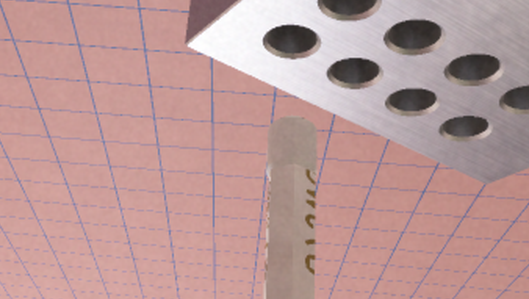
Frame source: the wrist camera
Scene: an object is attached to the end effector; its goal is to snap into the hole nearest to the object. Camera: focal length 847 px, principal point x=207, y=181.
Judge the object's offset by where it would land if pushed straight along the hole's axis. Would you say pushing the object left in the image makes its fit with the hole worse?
No
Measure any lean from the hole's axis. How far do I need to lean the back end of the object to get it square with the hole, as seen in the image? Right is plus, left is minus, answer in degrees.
-2°
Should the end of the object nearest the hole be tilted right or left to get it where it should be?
right
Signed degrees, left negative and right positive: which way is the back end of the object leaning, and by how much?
+2°
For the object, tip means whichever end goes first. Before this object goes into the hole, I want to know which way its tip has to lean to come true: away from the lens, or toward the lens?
Toward the lens
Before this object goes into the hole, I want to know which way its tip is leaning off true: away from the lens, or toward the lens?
Away from the lens
